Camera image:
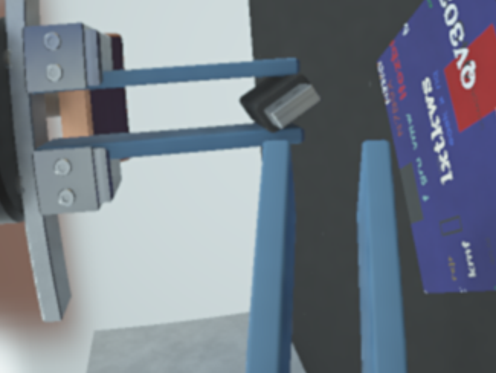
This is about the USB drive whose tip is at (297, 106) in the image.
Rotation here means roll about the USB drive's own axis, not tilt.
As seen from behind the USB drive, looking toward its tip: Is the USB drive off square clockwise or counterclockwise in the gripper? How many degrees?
31° clockwise
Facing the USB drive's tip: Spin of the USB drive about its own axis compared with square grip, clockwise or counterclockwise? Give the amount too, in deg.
31° counterclockwise
